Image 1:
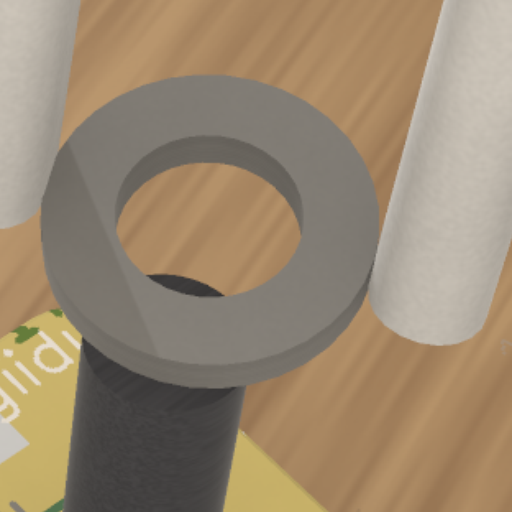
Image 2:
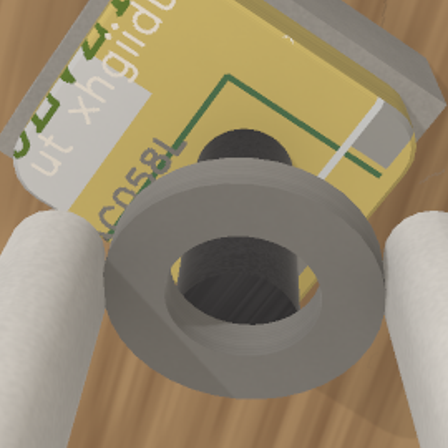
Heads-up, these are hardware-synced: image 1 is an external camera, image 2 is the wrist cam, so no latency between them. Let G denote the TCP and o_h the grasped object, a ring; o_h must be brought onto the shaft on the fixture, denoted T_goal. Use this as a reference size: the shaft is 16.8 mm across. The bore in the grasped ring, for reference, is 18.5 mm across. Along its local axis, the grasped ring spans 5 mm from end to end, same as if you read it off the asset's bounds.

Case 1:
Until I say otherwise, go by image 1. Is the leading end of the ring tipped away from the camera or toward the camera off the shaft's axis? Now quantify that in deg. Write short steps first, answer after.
Leading end at [208, 241]
10 mm back along its center line: [210, 188]
If it were straight, that would be at [218, 175]
The difference has a component of 13.0 px toward the camera
At about 7.78 px/mm, that's 13.0 / 7.78 = 1.7 mm
Its back end leans asin(1.7 / 10) = 10° that way, so its leading end points away from the camera
So: 10° away
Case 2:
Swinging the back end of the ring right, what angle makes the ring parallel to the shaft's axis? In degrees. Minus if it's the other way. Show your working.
Leading end at [208, 241]
10 mm back along its center line: [210, 188]
If it were straight, that would be at [218, 175]
The difference has a component of 6.4 px left
At about 10.37 px/mm, that's 6.4 / 10.37 = 0.6 mm
Its back end leans asin(0.6 / 10) = 3° that way, so its leading end points right
So: +3
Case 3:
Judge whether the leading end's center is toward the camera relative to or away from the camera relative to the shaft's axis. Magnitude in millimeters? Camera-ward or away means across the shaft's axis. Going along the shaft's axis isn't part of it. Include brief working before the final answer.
Image 1: leading end at [208, 241], shaft at [167, 341]
Image 2: leading end at [245, 268], shaft at [235, 330]
Let g be the gap along the axis, d the offset away from image 1's camera, and s the offset to the right in image 1
s ≈ 2.5 mm
In image 1 it looks 10.4 mm out along the axis: 0.61 g + 0.79 d - 0.01 s = 10.4
In image 2 it looks -7.3 mm out along the axis: 0.58 g - 0.8 d - 0.12 s = -7.3
Solving: g = 3.0 mm, d = 10.9 mm
So: 10.9 mm away
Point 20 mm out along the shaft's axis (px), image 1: [186, 209]
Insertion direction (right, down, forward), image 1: [-0.02, 0.67, 0.74]
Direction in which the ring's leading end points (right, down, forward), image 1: [0.07, 0.55, 0.83]
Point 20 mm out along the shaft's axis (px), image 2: [229, 444]
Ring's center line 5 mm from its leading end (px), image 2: [242, 297]
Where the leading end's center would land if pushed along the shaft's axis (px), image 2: [246, 254]
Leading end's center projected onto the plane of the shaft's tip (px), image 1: [204, 260]
